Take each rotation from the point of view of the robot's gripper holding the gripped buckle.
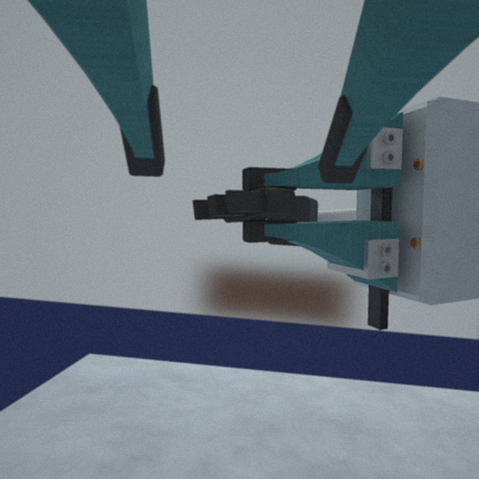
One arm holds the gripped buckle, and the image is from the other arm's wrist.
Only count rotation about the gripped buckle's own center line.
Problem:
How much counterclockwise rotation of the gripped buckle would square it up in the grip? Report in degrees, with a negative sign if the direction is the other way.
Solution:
9
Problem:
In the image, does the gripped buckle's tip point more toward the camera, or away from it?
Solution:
toward
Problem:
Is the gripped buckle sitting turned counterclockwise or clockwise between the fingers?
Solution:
clockwise
